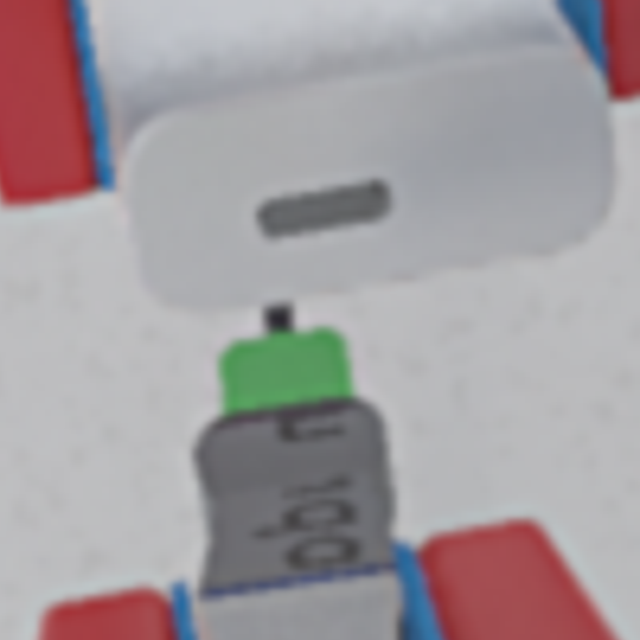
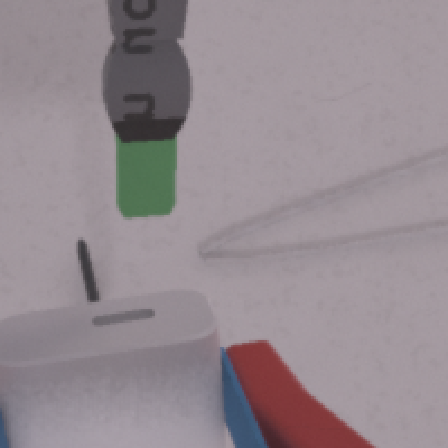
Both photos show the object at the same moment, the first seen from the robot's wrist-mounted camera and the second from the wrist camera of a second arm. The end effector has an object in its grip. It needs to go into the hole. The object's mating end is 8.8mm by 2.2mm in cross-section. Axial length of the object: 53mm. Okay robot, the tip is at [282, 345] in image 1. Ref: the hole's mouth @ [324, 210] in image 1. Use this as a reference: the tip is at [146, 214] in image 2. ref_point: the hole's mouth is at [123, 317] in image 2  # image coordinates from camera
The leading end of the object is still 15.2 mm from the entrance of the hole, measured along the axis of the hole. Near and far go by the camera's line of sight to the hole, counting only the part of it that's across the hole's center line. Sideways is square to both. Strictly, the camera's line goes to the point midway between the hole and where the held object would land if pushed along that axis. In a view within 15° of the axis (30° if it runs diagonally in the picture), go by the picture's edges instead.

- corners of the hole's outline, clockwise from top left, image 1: [254, 201], [389, 177], [394, 218], [260, 242]
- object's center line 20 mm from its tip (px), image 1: [296, 485]
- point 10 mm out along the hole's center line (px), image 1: [346, 263]
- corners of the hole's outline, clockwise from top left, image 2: [91, 317], [152, 307], [155, 317], [93, 326]
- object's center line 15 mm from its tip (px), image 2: [146, 116]
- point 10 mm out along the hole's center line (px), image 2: [116, 259]
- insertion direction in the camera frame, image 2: [0.13, 0.83, 0.55]
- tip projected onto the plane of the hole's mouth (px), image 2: [155, 303]
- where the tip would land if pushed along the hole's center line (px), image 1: [254, 259]
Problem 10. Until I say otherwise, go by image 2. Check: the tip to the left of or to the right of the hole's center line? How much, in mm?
5 mm right
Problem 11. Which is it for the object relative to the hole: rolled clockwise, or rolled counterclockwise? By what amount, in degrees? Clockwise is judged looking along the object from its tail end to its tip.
1° counterclockwise
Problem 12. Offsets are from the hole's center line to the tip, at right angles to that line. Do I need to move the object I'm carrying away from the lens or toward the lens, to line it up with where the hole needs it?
I need to move it toward the lens.
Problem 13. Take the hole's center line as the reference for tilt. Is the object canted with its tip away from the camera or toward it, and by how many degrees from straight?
Tip toward the camera, 2°
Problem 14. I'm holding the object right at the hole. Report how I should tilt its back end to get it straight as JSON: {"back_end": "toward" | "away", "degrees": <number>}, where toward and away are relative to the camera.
{"back_end": "toward", "degrees": 2}
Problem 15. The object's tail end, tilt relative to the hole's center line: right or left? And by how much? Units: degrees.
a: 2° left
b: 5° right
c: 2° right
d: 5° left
b
